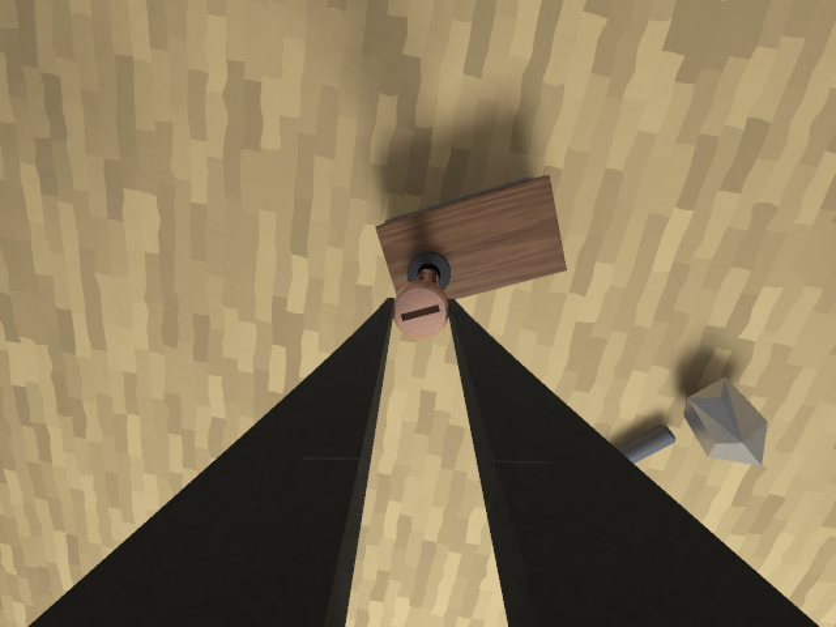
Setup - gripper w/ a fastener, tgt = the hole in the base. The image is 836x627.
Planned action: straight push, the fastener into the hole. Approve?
Yes. It's lined up and straight, so push it straight in.
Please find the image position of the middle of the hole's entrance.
(428, 274)
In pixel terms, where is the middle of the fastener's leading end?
(428, 278)
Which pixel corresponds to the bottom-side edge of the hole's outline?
(428, 286)
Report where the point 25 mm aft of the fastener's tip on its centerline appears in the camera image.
(425, 292)
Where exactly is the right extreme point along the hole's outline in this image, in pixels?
(440, 275)
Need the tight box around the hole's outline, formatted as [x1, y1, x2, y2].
[417, 263, 440, 286]
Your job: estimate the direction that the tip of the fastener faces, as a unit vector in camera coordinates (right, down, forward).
[0.07, -0.30, 0.95]
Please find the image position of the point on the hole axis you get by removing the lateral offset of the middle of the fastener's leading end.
(427, 278)
